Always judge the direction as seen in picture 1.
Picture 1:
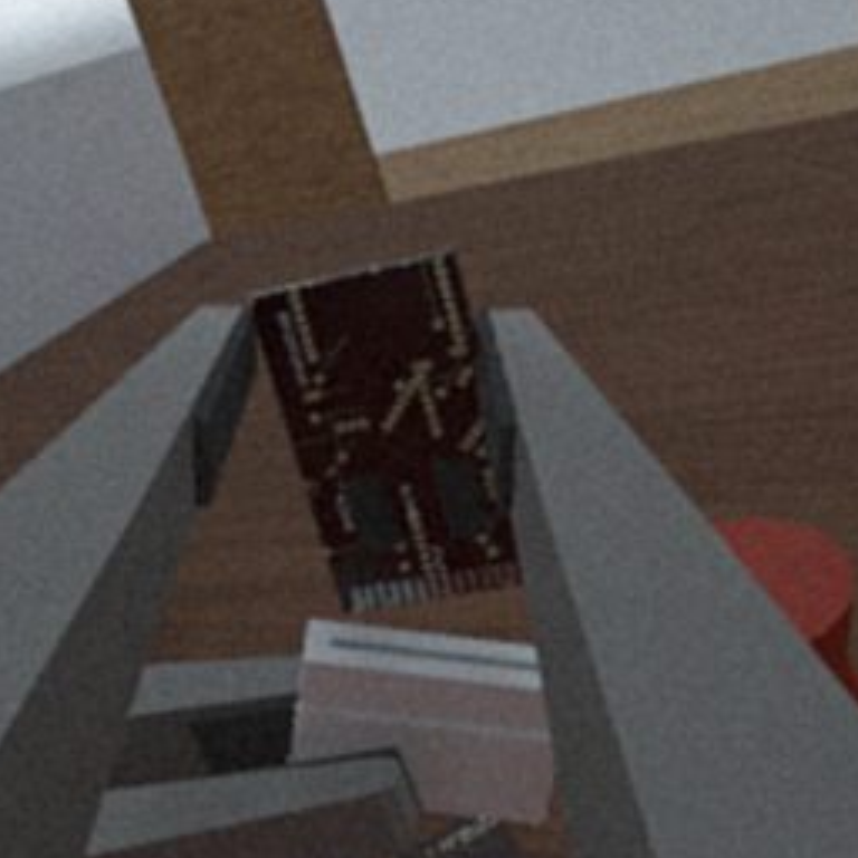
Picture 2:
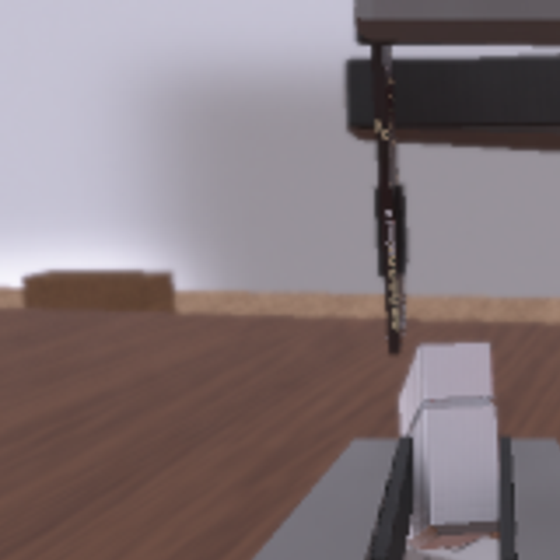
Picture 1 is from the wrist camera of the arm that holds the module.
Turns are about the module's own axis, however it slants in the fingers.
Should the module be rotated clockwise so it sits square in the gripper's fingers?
No

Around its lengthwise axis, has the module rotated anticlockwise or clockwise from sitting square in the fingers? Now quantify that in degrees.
Clockwise, 7°

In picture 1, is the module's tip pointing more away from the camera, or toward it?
Away
